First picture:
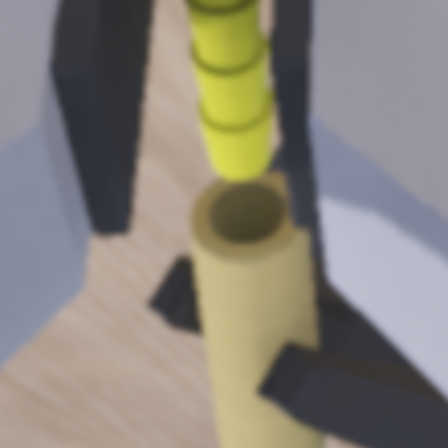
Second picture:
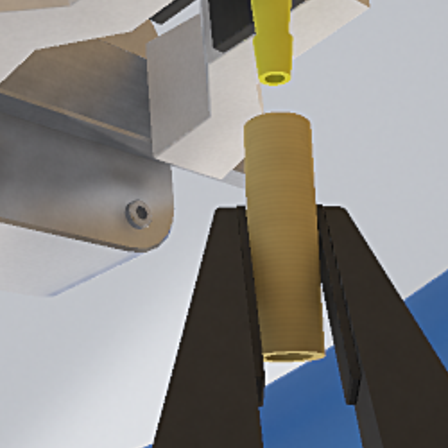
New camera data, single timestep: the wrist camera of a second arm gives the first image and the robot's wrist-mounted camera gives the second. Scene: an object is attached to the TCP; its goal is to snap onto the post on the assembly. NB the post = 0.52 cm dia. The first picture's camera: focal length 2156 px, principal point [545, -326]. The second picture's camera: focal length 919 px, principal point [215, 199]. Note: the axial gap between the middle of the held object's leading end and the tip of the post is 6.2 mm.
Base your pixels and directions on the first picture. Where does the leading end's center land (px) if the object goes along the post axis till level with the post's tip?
[241, 156]

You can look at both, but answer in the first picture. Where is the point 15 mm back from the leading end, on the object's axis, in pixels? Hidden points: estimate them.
[261, 338]

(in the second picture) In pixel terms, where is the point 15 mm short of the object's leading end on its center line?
[282, 242]

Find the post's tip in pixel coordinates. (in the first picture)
[241, 156]

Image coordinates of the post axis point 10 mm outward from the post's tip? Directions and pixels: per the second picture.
[278, 153]

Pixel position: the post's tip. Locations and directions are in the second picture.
[274, 78]

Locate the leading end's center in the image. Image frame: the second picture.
[277, 124]

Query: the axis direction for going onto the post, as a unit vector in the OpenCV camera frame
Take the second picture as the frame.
[-0.02, -0.95, 0.32]

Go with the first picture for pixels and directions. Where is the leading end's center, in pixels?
[247, 212]

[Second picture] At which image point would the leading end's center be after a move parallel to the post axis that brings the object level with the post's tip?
[274, 78]

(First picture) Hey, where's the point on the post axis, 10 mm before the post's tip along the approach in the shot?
[251, 246]
